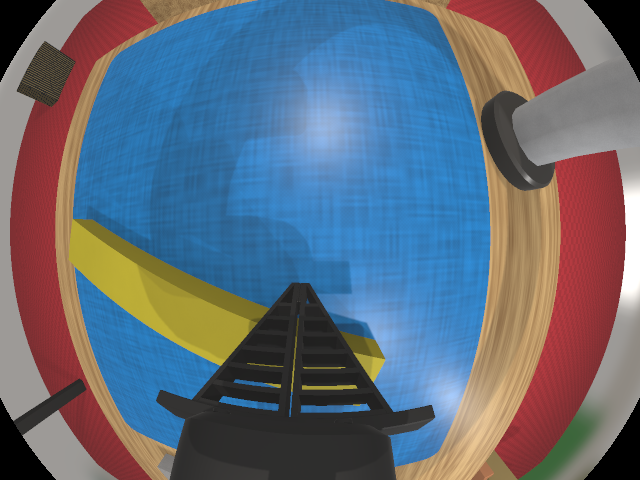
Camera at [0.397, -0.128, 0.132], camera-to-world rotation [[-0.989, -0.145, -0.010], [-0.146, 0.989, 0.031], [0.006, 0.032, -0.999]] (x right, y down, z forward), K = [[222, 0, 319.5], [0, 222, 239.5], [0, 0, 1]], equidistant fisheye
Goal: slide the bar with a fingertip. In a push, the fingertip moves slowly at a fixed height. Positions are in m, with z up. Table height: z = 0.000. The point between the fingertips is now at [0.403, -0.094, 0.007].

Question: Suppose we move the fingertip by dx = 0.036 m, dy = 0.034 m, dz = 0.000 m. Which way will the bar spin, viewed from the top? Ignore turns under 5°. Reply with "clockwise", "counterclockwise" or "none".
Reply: clockwise

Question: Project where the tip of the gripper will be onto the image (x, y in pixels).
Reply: [238, 330]

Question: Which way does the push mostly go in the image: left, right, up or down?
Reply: left

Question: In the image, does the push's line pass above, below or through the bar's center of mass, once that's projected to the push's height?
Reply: Below it
